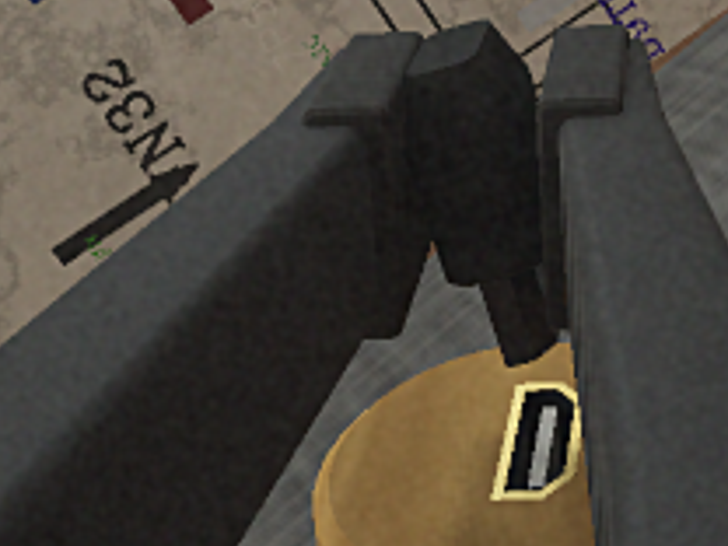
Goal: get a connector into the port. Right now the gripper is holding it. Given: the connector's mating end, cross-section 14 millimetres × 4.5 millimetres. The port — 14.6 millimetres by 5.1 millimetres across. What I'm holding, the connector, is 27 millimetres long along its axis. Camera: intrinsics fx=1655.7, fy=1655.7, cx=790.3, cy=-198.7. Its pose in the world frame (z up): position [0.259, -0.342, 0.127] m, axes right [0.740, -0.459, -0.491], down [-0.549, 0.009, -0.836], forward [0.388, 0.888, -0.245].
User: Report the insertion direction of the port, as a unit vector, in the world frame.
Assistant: [-0.41, 0.24, -0.88]
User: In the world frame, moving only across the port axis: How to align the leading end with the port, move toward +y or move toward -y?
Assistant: -y
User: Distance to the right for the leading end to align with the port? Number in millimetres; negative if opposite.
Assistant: 0
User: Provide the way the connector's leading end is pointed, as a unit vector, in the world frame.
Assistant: [-0.26, 0.04, -0.97]
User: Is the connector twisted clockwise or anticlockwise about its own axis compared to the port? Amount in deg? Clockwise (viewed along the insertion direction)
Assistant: anticlockwise, 2°
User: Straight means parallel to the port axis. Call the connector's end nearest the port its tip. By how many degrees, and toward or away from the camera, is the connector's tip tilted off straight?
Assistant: 8 degrees, toward the camera.
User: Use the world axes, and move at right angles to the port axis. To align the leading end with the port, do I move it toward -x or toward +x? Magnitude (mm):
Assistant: -x, 2 mm
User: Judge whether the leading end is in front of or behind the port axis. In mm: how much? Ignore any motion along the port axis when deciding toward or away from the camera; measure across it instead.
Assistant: behind, 3 mm
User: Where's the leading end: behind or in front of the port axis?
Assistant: behind
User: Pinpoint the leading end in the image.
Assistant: (540, 324)
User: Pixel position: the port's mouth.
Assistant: (542, 438)
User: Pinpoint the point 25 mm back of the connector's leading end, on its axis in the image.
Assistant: (457, 71)
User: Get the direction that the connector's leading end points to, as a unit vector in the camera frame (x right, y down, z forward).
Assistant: [0.26, 0.95, 0.18]
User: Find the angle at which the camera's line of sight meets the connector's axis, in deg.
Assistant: 66°
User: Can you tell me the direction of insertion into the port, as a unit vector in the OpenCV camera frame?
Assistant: [0.01, 0.96, 0.27]
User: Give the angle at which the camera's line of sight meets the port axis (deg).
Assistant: 54°
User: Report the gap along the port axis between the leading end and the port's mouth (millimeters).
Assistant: 10 mm
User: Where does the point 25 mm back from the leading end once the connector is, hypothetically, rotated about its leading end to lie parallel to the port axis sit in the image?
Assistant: (524, 71)
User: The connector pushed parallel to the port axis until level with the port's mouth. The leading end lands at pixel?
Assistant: (545, 415)
